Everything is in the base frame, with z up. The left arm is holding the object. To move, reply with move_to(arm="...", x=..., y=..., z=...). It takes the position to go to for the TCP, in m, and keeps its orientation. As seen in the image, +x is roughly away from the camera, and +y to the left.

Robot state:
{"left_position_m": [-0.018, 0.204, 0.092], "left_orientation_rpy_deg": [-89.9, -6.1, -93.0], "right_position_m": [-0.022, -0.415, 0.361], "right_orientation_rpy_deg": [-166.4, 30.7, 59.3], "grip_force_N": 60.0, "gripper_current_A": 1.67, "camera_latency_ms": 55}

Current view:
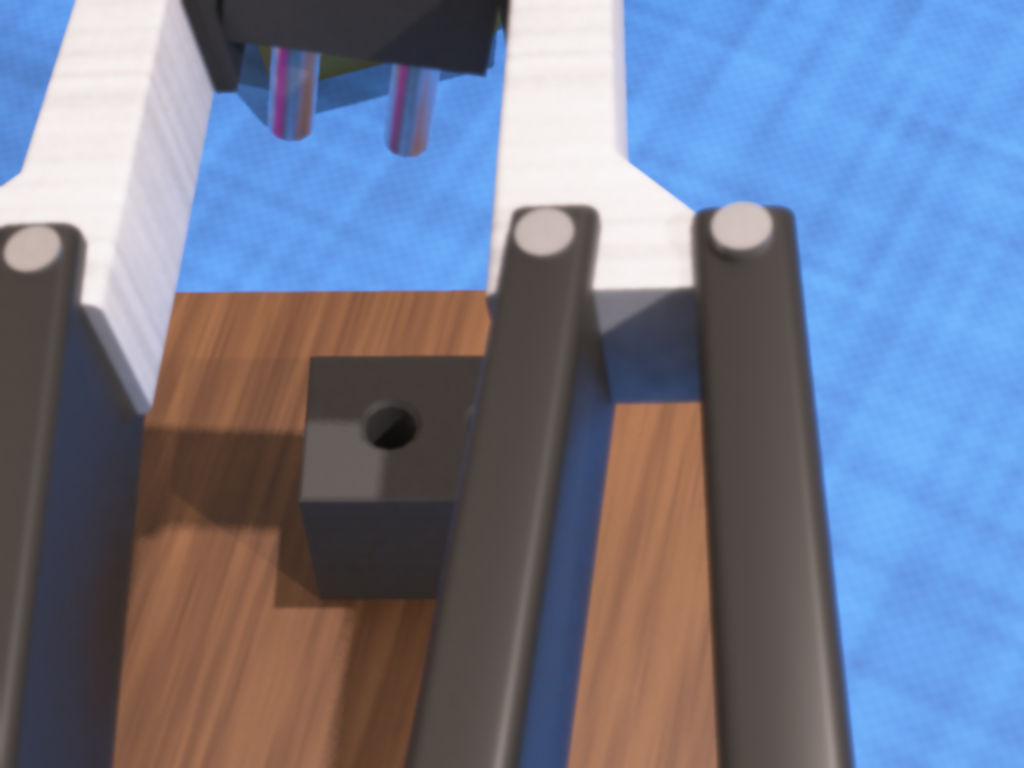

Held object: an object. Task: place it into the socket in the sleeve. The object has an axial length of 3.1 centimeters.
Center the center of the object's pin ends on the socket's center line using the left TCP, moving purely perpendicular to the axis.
move_to(arm="left", x=-0.028, y=0.196, z=0.092)
